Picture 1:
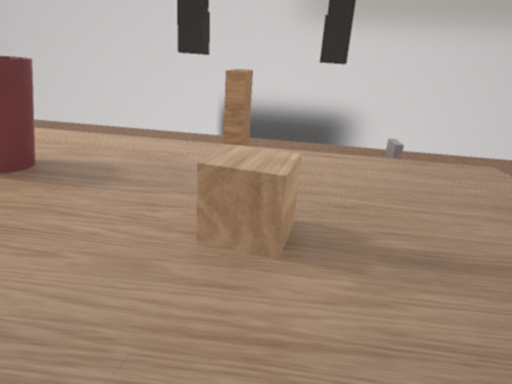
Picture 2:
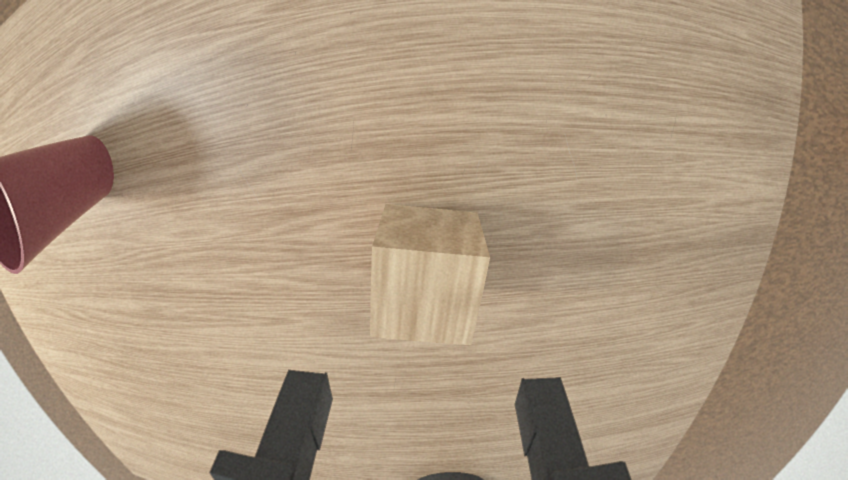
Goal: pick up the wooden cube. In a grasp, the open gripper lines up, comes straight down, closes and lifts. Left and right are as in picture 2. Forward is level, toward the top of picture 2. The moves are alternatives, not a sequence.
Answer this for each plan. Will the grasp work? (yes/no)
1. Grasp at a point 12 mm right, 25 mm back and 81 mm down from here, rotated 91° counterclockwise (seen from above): no
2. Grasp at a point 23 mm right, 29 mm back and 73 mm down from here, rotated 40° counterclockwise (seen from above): no
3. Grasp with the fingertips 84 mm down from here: yes
